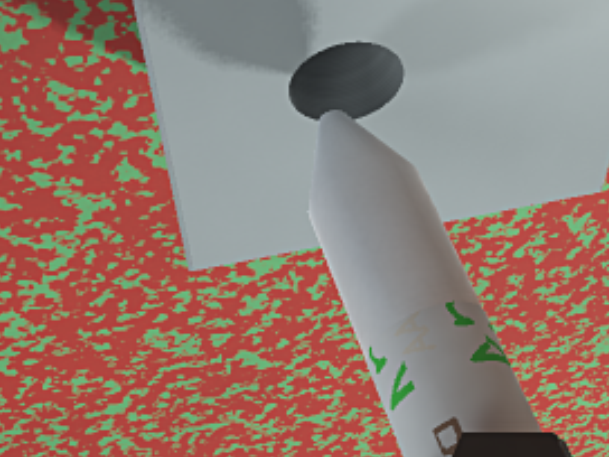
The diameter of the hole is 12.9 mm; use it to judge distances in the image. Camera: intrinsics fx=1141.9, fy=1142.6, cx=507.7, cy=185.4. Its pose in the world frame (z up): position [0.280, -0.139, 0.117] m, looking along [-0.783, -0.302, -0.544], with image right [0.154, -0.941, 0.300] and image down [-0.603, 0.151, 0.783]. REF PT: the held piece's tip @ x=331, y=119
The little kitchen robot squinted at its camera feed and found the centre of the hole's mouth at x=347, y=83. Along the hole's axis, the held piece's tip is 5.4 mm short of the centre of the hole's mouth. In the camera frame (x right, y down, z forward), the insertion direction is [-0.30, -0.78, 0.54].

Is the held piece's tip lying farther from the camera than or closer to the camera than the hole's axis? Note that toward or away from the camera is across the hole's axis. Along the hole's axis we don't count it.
closer
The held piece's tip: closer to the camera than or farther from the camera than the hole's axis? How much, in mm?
1.4 mm closer
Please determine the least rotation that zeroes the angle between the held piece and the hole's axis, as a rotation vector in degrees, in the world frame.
[-6, -1, 0]
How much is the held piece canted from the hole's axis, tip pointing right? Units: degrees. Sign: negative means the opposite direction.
-6
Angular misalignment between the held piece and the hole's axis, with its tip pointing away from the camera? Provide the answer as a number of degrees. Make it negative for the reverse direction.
0
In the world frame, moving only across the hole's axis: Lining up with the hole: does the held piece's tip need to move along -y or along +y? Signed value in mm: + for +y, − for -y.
-2.9
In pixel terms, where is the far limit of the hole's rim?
x=356, y=118
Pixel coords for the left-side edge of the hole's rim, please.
x=289, y=99
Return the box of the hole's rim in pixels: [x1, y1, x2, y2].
[288, 42, 403, 121]
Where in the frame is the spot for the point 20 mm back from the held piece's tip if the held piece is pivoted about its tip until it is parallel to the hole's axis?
x=376, y=275
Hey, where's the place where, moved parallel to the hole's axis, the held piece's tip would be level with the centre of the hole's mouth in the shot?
x=321, y=82
